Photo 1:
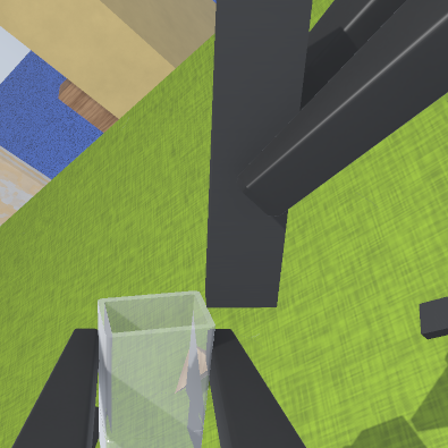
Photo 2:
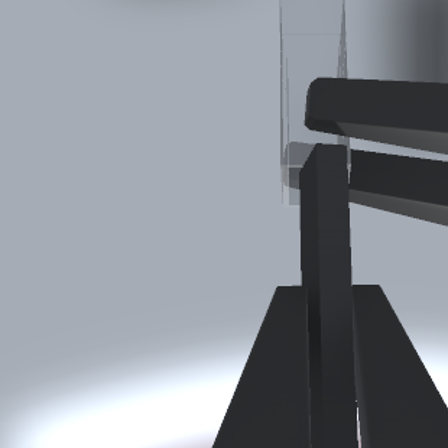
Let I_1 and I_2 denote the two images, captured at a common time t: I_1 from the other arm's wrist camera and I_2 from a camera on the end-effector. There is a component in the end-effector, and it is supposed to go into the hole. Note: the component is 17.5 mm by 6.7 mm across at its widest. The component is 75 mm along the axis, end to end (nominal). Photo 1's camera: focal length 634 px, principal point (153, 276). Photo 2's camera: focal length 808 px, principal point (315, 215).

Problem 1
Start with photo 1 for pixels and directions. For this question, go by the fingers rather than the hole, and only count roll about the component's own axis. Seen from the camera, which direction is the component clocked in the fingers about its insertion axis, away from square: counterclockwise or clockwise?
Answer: clockwise
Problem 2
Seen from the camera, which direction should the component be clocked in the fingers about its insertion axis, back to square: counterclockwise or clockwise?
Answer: counterclockwise
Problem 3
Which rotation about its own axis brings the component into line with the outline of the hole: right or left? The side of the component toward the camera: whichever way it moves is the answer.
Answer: Right
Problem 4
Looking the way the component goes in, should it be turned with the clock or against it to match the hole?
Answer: Against it
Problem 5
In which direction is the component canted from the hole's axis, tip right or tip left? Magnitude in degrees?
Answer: Right, 3°
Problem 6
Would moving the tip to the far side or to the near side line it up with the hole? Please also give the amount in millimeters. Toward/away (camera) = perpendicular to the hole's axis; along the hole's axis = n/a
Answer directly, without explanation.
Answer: Near side, 6 mm
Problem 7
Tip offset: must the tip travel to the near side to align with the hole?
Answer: Yes
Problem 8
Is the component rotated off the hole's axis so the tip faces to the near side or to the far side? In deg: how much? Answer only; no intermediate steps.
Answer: Far side, 1°
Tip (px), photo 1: (240, 300)
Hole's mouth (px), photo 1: (155, 312)
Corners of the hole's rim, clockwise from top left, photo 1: (104, 302), (194, 294), (208, 323), (112, 333)
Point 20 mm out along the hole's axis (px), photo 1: (158, 243)
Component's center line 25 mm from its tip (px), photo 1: (246, 213)
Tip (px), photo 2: (322, 158)
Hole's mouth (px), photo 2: (315, 187)
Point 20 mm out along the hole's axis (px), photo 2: (316, 264)
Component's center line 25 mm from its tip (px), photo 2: (325, 268)
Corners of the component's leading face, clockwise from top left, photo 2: (316, 142), (346, 144), (327, 173), (299, 171)
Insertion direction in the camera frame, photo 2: [-0.02, -0.93, 0.35]
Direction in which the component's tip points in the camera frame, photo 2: [-0.02, -0.95, 0.30]
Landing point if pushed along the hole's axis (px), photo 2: (321, 149)
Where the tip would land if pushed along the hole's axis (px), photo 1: (239, 307)
